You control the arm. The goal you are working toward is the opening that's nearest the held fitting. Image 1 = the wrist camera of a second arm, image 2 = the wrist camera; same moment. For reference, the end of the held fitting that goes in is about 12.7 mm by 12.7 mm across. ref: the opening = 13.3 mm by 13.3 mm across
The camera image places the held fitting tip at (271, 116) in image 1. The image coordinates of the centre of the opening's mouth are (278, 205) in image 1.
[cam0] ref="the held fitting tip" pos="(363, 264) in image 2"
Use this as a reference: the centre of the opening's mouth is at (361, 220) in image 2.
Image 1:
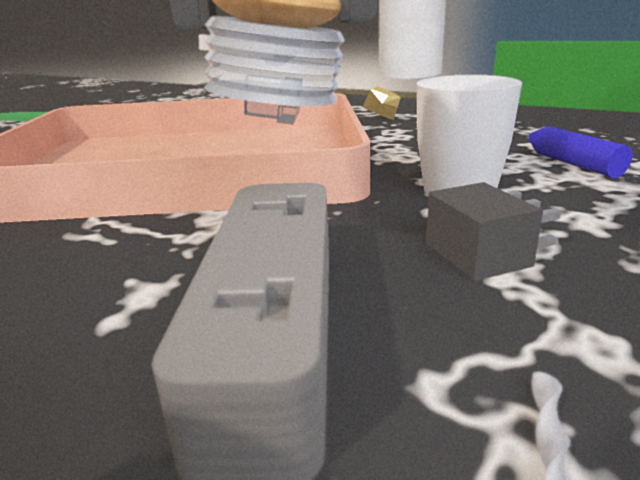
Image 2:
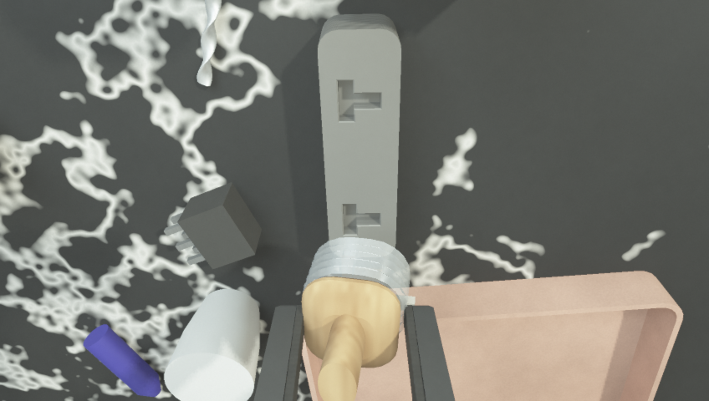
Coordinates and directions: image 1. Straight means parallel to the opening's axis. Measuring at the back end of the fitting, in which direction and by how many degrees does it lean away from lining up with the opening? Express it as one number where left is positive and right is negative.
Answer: -8.9°

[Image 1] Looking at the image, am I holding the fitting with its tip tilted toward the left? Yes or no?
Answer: Yes

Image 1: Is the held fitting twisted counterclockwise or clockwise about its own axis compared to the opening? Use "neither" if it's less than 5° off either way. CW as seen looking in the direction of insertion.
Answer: neither

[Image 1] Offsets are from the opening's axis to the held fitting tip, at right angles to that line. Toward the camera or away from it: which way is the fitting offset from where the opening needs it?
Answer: Away

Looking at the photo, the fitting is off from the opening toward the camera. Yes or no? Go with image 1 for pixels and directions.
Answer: No
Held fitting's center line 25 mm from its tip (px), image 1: (279, 4)
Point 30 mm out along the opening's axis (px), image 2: (362, 274)
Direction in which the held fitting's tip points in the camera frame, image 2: [0.15, -0.54, 0.83]
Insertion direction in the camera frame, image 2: [0.00, -0.53, 0.85]
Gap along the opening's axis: 22 mm
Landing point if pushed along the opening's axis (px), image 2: (362, 225)
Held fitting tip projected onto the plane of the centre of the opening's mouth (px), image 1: (278, 201)

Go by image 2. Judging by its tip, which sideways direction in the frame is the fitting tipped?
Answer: Right

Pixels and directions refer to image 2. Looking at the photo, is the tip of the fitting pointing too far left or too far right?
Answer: It's pointing too far right.
